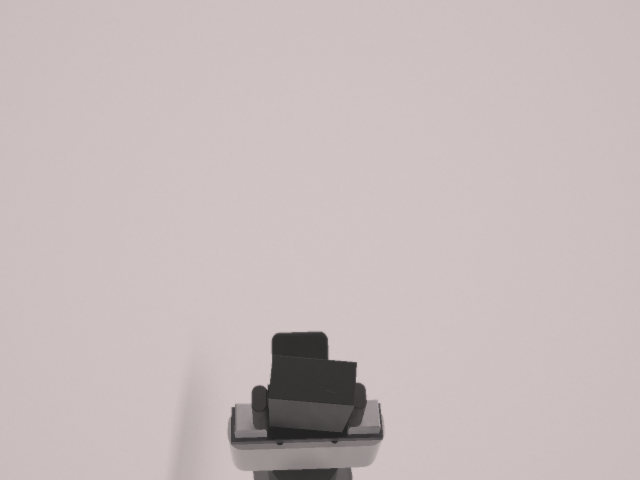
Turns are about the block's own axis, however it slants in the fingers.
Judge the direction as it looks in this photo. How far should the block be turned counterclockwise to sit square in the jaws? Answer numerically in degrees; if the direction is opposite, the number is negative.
6

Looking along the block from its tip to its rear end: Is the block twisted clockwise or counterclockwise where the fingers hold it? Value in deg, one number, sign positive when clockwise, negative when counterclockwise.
6
